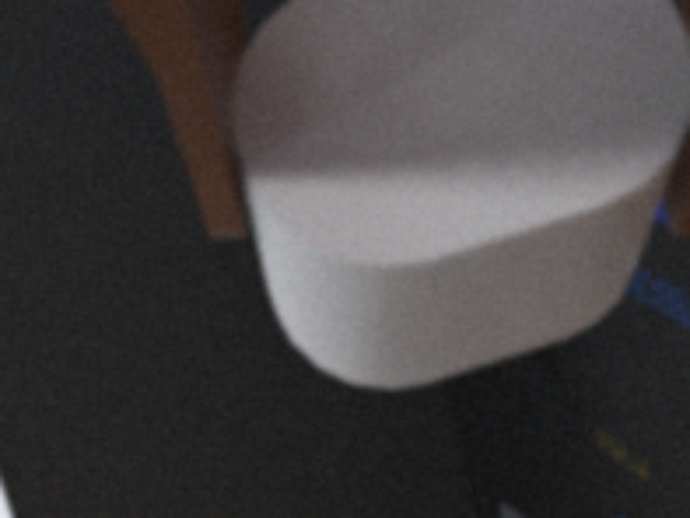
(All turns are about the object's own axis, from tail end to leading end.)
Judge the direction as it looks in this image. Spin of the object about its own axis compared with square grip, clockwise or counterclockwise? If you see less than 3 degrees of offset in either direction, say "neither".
Counterclockwise
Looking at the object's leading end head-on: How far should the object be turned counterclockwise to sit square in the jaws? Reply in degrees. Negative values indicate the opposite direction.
19
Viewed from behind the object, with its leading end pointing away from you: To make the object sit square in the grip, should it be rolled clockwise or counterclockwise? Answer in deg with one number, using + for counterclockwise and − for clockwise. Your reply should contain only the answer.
-19
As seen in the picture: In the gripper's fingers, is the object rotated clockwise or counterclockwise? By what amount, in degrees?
19 degrees counterclockwise
